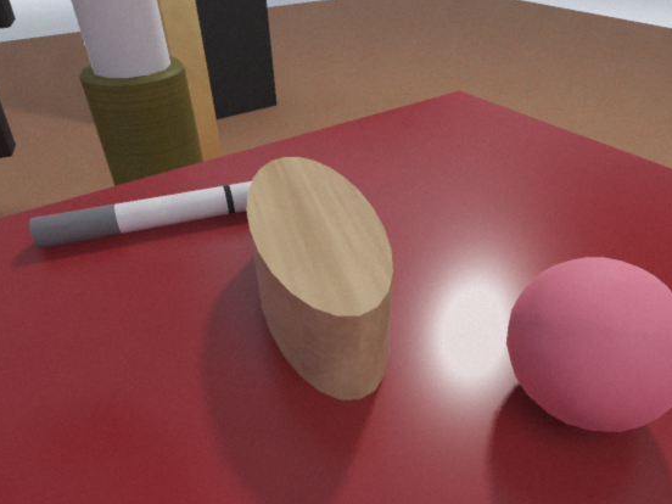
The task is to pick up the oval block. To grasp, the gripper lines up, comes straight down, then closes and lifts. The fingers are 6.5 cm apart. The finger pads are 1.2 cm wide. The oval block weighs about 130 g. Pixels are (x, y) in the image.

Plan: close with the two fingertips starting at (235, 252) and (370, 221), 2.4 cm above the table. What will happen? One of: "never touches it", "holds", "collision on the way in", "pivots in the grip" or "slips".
holds
